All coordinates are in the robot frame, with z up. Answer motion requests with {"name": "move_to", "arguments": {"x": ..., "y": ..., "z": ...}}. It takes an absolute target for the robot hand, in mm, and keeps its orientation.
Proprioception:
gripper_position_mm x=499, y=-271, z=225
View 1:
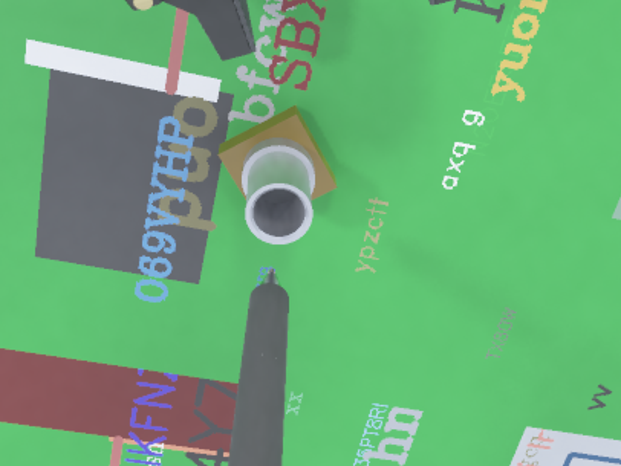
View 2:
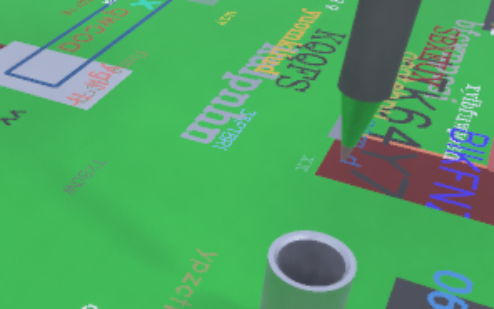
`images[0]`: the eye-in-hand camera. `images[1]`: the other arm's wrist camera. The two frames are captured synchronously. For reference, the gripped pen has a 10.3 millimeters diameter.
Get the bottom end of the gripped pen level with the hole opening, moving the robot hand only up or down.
{"name": "move_to", "arguments": {"x": 499, "y": -271, "z": 201}}

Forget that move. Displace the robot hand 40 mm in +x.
{"name": "move_to", "arguments": {"x": 539, "y": -271, "z": 225}}
